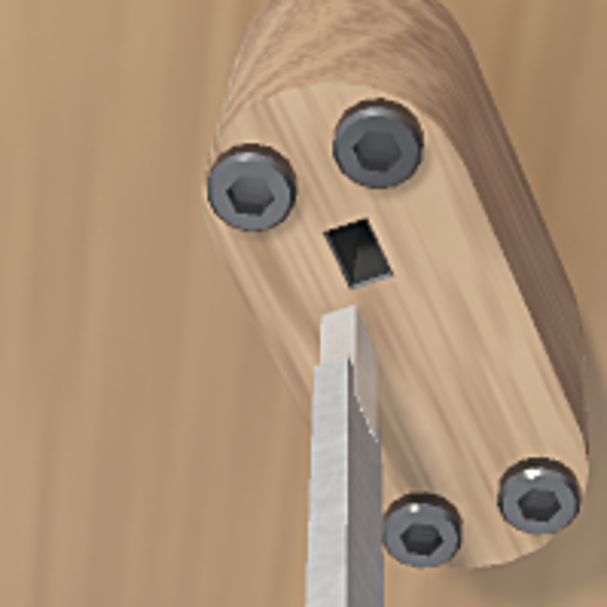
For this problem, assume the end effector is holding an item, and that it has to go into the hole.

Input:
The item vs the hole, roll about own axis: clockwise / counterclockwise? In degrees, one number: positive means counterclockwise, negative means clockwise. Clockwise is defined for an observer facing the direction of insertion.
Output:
-2
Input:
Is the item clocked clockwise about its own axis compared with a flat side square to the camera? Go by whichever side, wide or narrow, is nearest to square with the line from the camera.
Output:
No
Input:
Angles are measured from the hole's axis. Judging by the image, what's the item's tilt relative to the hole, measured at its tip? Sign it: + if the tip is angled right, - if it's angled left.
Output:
-3°
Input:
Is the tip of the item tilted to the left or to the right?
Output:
The tip is tilted to the left.
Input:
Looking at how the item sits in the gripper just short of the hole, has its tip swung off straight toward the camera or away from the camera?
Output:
Its tip has swung 2° away from the camera.
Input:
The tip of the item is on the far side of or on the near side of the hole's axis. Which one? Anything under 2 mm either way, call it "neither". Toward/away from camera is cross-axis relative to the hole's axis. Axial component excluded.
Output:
Far side
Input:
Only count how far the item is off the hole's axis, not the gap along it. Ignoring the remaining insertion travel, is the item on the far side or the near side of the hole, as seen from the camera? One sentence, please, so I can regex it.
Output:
It is on the far side.
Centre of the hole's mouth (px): (358, 254)
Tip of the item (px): (348, 329)
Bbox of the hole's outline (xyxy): [326, 220, 390, 287]
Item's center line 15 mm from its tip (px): (347, 447)
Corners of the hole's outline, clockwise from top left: (326, 233), (365, 220), (390, 274), (352, 287)
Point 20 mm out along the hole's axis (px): (337, 418)
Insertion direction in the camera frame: [0.06, -0.53, 0.85]
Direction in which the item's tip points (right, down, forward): [0.00, -0.51, 0.86]
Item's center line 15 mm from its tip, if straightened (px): (333, 452)
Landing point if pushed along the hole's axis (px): (349, 327)
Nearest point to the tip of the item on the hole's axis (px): (358, 255)
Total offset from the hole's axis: 6.0 mm
